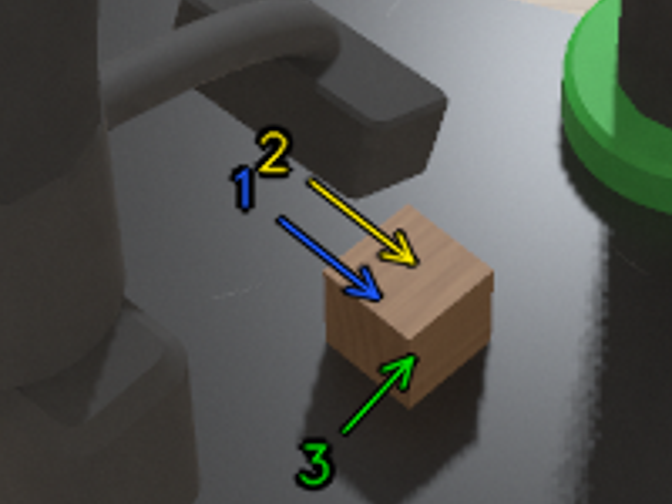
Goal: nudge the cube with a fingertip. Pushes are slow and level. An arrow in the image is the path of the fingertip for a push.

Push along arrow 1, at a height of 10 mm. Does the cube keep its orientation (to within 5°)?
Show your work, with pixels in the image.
The push goes from [281, 220] to [376, 296].
In the image, it goes mostly right.
The center of mass is at [408, 306]. Projected to the push's height, it's at [408, 322].
The push's line passes through the center of mass.
Pushing right, through the center of mass, slides it with almost no turn.
Answer: Yes.
